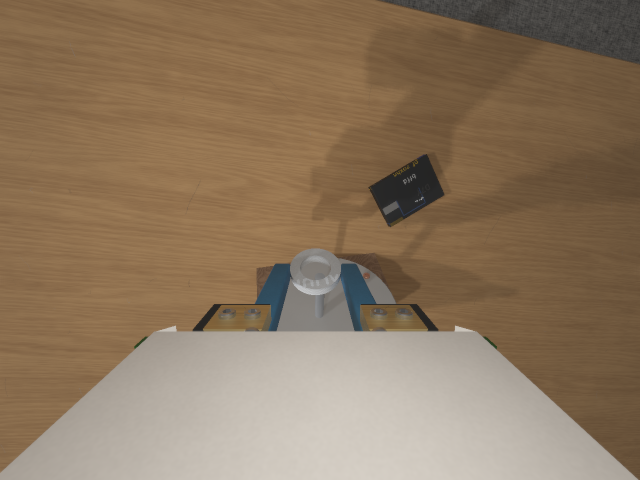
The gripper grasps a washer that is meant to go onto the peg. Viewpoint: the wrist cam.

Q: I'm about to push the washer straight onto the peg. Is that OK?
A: Yes. It's lined up and straight, so push it straight on.
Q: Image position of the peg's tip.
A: (319, 277)
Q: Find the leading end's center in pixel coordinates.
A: (315, 273)
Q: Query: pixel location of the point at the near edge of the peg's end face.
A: (319, 281)
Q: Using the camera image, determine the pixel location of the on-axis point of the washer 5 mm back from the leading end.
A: (315, 268)
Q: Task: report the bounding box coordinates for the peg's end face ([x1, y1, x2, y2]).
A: [314, 272, 325, 281]
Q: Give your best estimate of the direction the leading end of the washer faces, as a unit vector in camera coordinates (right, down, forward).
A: [0.00, 0.71, 0.70]
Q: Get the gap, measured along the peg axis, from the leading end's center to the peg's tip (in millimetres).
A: 4 mm
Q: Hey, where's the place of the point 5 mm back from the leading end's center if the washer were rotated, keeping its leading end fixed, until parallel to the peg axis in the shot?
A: (315, 268)
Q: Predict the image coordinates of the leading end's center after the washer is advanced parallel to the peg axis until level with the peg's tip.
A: (315, 278)
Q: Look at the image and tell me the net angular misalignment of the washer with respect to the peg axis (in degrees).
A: 0 degrees
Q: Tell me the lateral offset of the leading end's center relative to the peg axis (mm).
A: 3 mm
